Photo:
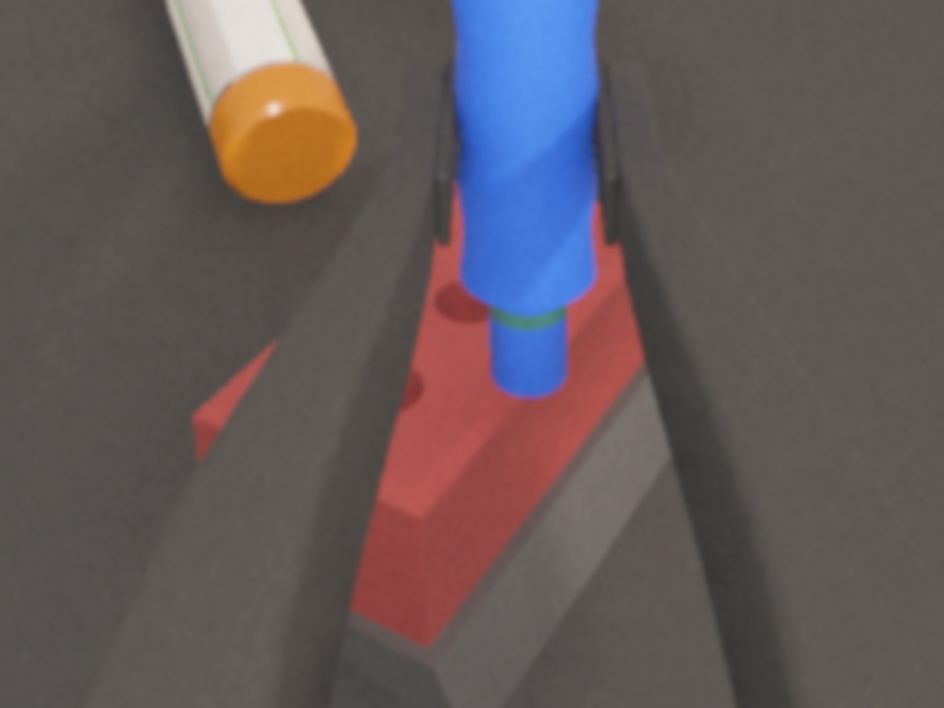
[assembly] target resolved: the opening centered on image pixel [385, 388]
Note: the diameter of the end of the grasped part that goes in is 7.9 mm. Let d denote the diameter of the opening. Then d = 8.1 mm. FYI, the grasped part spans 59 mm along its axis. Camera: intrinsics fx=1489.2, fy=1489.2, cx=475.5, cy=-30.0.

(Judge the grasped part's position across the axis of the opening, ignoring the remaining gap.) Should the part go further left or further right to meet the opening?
left
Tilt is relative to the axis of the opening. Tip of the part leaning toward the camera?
Yes
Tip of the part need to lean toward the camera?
No
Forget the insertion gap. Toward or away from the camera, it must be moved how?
Away from the camera
